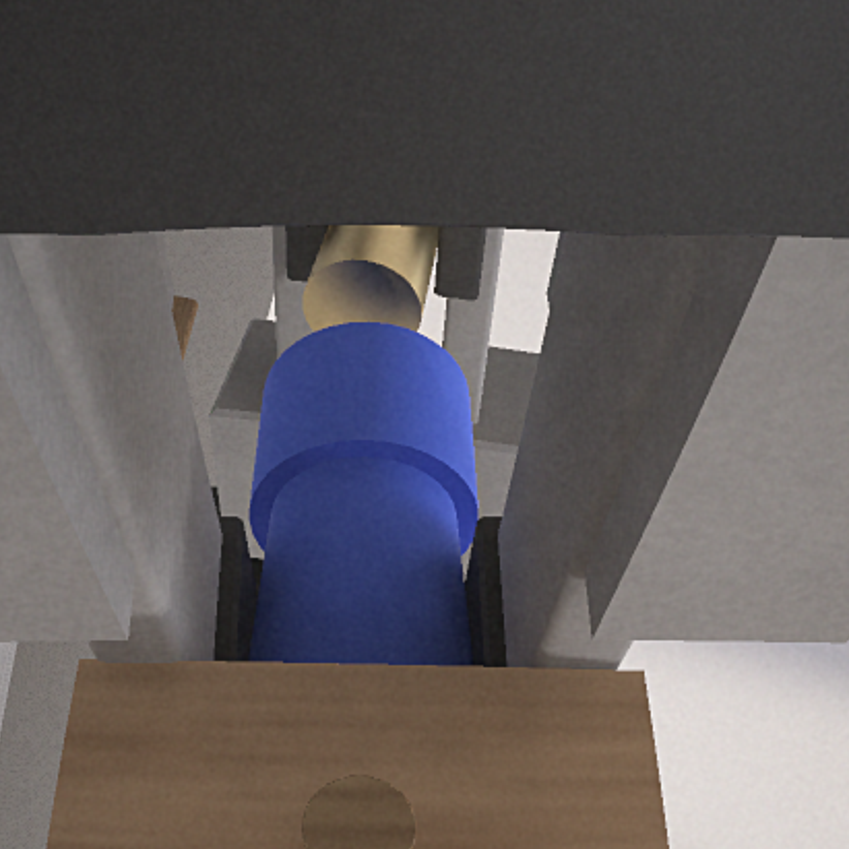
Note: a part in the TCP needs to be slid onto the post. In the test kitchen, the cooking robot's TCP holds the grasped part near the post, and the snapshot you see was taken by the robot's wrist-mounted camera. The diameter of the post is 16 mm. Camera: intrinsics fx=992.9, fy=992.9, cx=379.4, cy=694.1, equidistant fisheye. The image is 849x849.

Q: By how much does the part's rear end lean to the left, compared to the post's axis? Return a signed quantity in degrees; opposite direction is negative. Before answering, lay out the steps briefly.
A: Leading end at [366, 401]
50 mm back along its center line: [359, 771]
If it were straight, that would be at [277, 762]
The difference has a component of 80.6 px to the right
At about 10.82 px/mm, that's 80.6 / 10.82 = 7.4 mm
Its rear end leans asin(7.4 / 50) = 9° that way, so its leading end points to the left
Answer: -9
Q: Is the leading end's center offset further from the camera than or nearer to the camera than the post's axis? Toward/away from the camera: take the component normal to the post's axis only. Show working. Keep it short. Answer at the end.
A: Leading end at [366, 401], post at [361, 309]
Gap along the axis ≈ 15.6 mm
Pushed straight on, it lands at [385, 326]
Its miss has a component of 9.8 px further from the camera
Scale that way ≈ 5.89 px/mm
Offset = 9.8 / 5.89 = 1.7 mm
Answer: further
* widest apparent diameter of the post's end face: 121 px
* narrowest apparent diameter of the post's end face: 94 px
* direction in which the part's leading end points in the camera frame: [0.01, -0.86, 0.52]
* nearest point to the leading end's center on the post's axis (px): [339, 383]
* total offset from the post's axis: 4.0 mm
